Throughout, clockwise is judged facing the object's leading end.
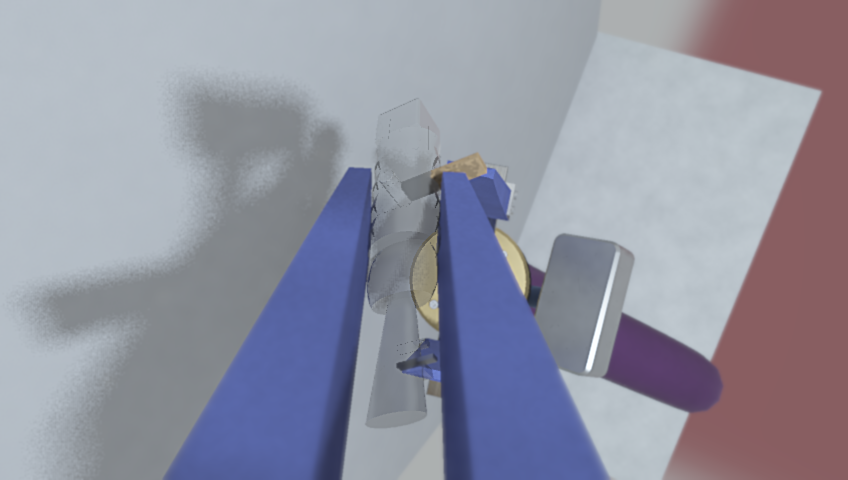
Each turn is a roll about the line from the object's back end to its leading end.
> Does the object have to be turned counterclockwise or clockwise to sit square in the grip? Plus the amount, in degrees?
31° counterclockwise
